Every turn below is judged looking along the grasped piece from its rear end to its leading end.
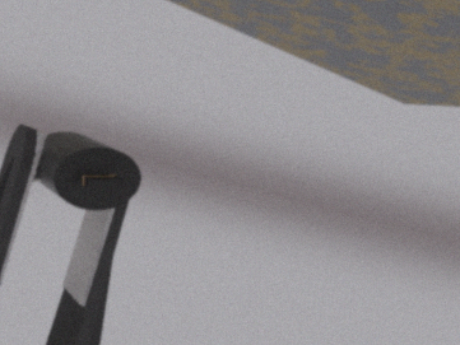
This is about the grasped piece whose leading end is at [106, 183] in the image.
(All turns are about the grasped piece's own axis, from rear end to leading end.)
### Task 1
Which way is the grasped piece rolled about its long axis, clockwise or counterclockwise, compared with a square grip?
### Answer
Clockwise

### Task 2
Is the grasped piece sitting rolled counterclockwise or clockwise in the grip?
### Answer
Clockwise
